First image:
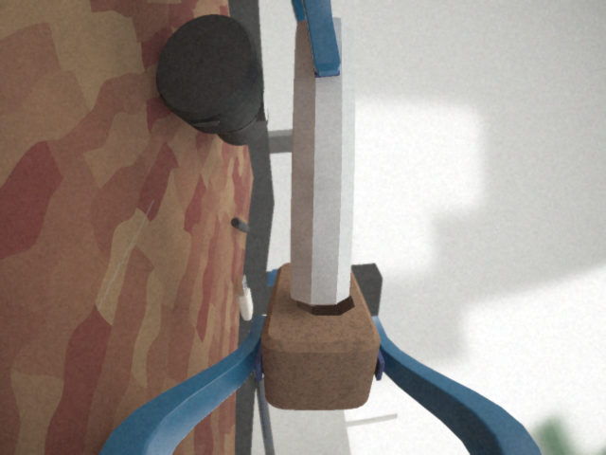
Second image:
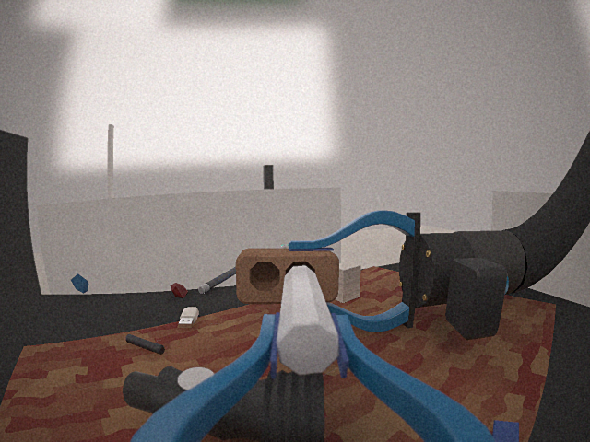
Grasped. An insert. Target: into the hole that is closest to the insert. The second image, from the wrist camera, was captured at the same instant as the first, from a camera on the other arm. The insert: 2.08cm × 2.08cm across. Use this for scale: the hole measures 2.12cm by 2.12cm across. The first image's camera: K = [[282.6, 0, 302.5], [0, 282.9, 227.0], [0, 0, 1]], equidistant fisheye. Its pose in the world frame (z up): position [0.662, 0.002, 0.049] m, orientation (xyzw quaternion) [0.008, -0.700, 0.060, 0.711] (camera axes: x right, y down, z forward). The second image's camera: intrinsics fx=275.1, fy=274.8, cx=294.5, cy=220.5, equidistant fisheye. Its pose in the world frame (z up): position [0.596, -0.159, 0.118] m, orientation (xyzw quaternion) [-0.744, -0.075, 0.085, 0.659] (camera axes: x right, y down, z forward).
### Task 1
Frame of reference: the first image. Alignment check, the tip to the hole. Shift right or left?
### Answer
right
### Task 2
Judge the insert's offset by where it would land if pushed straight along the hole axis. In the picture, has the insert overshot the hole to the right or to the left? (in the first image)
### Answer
It has overshot to the left.
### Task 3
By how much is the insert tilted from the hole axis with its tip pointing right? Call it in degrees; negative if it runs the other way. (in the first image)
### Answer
0
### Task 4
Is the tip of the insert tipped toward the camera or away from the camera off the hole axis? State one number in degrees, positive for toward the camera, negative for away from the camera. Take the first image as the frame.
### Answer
5
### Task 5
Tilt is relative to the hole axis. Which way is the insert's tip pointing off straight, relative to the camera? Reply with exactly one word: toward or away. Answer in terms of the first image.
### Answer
toward
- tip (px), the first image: (318, 294)
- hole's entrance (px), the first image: (325, 301)
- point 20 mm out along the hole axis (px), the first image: (327, 250)
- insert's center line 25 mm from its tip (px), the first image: (320, 227)
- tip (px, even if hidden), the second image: (300, 280)
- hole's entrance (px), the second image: (300, 276)
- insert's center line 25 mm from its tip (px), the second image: (301, 290)
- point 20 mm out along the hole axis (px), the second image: (303, 283)
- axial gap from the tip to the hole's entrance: 2.6 mm
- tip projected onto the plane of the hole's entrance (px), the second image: (300, 279)
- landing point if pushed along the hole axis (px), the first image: (318, 301)
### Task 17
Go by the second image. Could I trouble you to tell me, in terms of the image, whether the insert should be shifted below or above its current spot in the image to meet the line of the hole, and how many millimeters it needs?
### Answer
Above, 2.6 mm
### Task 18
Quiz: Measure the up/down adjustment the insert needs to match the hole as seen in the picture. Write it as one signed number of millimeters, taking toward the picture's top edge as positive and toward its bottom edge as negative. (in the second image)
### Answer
+2.6 mm
